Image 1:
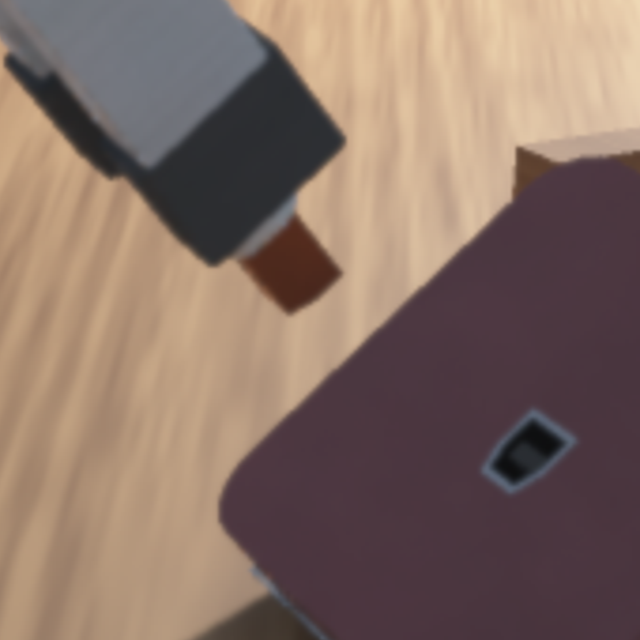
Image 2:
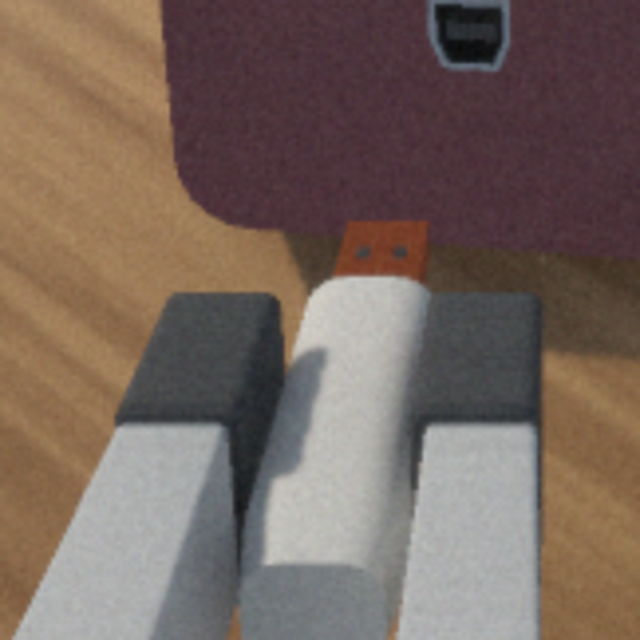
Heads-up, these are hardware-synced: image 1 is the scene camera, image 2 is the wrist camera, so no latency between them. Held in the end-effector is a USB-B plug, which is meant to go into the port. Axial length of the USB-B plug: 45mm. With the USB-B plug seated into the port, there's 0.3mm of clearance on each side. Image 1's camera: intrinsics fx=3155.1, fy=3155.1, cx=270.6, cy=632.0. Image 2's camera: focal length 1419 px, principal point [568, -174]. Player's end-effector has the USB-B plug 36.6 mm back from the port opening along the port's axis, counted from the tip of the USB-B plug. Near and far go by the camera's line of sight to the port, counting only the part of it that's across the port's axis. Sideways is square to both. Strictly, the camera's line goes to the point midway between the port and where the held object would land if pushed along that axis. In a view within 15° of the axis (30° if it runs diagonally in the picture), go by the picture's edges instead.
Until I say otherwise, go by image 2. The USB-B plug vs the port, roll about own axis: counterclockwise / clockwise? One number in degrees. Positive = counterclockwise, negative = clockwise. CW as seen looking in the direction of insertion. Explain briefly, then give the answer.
Across its tip, its midline runs from [350, 252] to [429, 252]
Matched to the port, that would run from [350, 252] to [429, 251]
So it's rolled about 1° clockwise
=> -1

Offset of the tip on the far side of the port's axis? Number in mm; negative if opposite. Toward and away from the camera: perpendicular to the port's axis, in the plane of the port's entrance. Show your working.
Image 2: tip at [390, 252], port at [469, 34]
Image 1: tip at [301, 283], port at [526, 453]
Let g be the gap along the axis, d the offset away from image 2's camera, and s the offset to the right in image 2
s ≈ 2.9 mm
In image 2 it looks 22.8 mm out along the axis: 0.46 g + 0.89 d - 0.02 s = 22.8
In image 1 it looks 29.2 mm out along the axis: 0.81 g + 0.17 d - 0.56 s = 29.2
Solving: g = 36.6 mm, d = 6.7 mm
=> 6.7
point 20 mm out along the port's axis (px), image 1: [434, 338]
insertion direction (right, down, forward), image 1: [0.55, 0.60, 0.58]
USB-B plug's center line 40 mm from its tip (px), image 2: [324, 562]
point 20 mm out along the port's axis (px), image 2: [430, 109]
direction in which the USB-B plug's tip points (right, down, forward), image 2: [0.00, -0.28, 0.96]
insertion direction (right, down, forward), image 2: [0.15, -0.28, 0.95]
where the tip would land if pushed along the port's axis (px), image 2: [468, 87]
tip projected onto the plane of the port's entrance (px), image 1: [478, 496]
